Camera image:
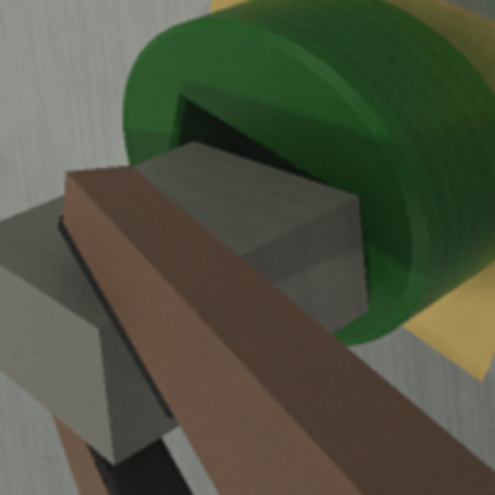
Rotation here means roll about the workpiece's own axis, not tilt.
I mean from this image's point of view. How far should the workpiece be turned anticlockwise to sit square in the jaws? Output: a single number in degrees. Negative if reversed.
-13.2
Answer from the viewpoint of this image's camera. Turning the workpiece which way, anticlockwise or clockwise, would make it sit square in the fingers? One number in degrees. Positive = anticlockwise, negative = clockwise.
-13.2
